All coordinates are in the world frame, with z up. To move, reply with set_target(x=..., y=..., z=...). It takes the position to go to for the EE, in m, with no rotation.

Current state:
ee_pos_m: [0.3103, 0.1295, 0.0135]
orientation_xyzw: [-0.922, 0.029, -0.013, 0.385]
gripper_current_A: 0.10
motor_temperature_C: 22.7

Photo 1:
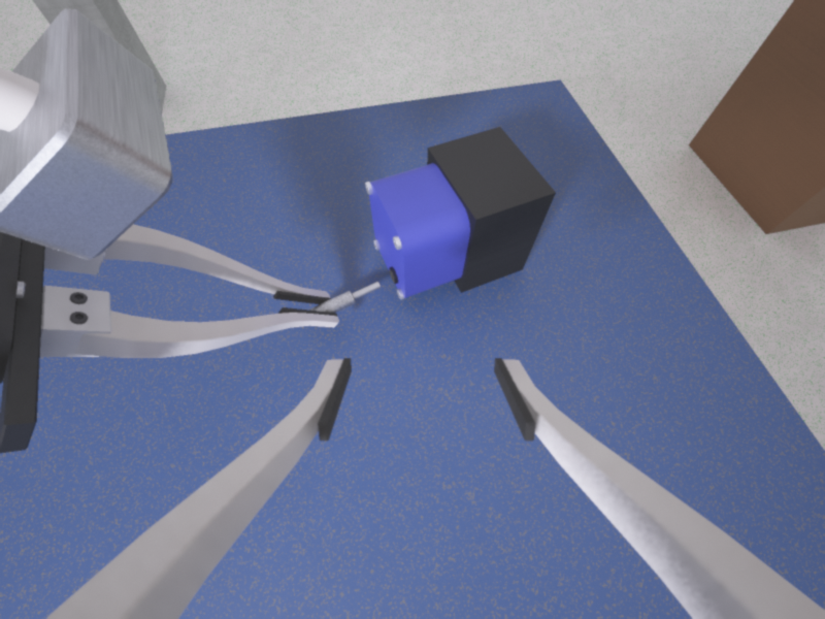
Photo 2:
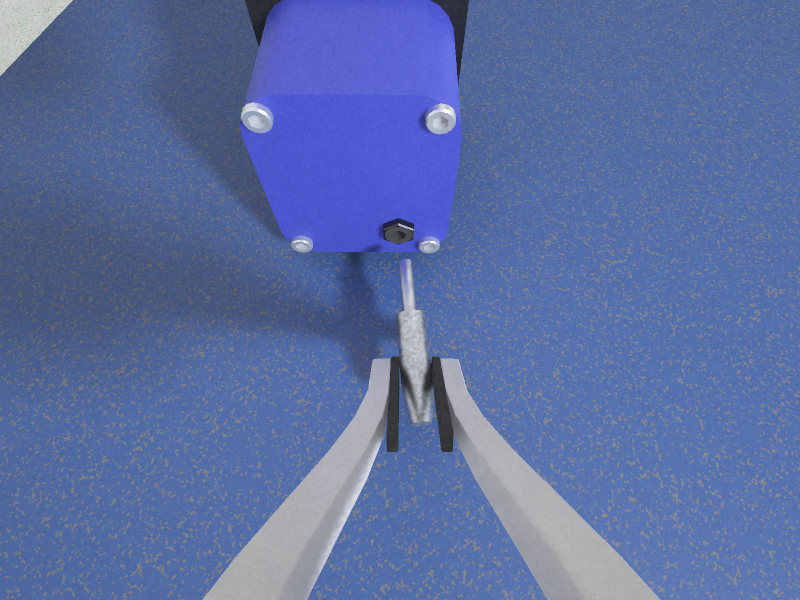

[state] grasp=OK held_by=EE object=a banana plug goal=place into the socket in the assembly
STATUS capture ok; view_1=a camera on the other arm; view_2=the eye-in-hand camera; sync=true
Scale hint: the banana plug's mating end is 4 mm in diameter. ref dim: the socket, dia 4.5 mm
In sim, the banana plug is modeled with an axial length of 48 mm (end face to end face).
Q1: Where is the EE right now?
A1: [0.3103, 0.1295, 0.0135]

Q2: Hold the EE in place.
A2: set_target(x=0.3103, y=0.1295, z=0.0135)
